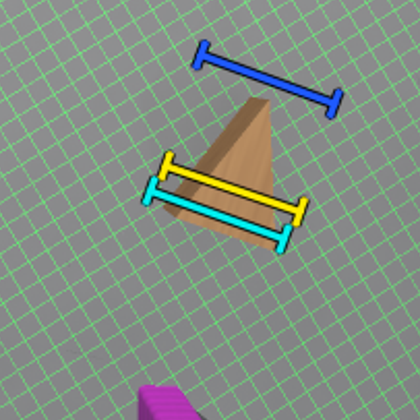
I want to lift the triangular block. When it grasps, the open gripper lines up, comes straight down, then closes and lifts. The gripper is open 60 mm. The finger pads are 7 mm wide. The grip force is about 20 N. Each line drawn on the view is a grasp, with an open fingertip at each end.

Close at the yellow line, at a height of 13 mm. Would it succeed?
Yes.
